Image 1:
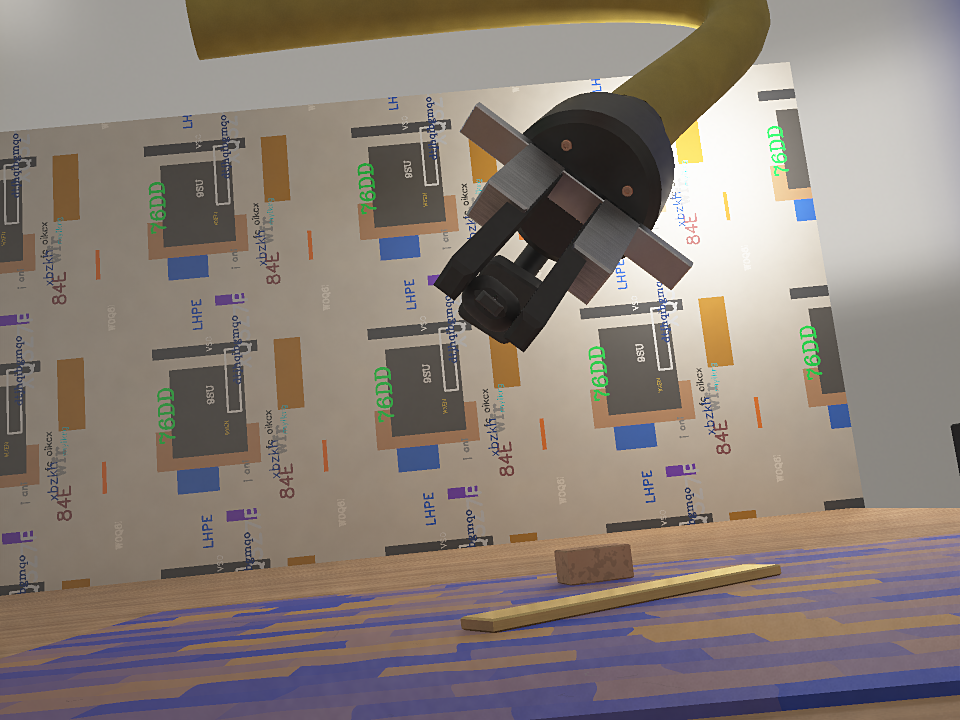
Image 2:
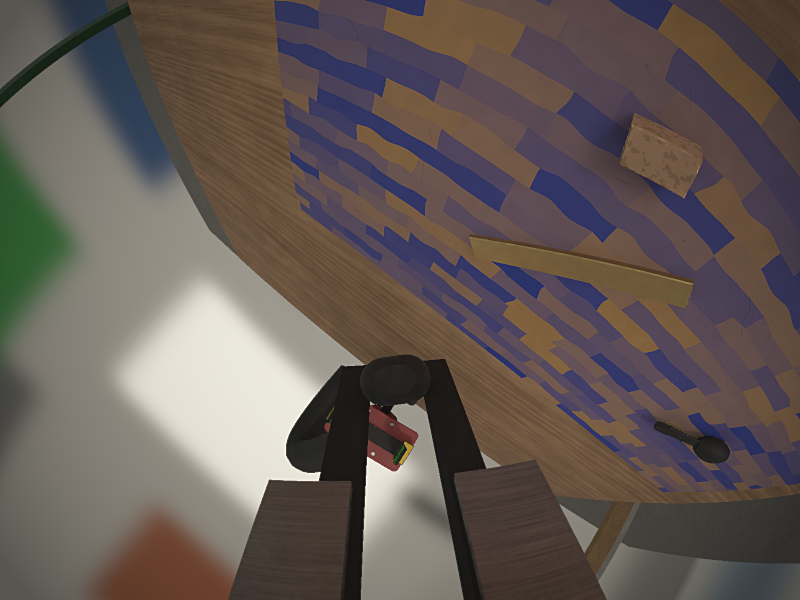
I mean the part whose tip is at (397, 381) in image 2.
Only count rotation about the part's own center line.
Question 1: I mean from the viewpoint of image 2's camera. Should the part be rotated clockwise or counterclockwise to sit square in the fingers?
clockwise
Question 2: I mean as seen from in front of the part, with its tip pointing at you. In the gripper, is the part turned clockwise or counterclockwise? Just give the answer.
clockwise
